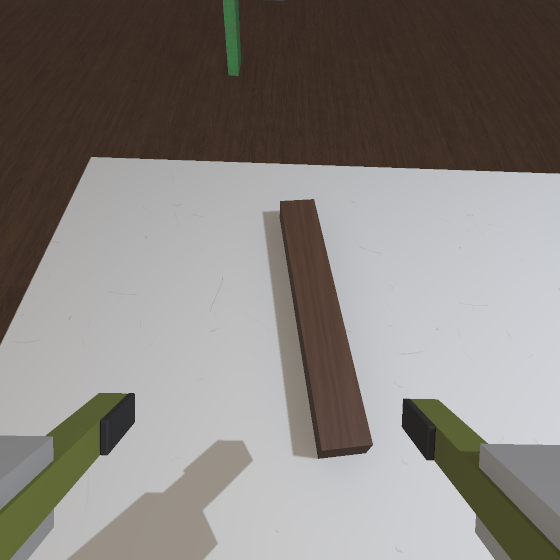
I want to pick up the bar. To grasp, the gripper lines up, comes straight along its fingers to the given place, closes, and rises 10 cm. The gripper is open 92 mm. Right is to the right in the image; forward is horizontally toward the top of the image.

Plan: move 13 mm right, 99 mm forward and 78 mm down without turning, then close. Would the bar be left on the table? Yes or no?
No
